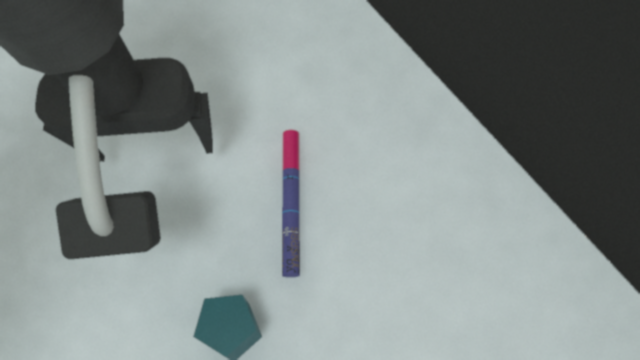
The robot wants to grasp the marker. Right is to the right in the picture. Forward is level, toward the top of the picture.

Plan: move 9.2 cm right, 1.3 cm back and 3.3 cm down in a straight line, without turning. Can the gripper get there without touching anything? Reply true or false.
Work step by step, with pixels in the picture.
Path of the gripper's tip: (155, 155) to (259, 181)
Height above the table: 3.2 cm to -0.1 cm
After 6.7 cm, a finger hits the marker at (283, 170).
Answer: false
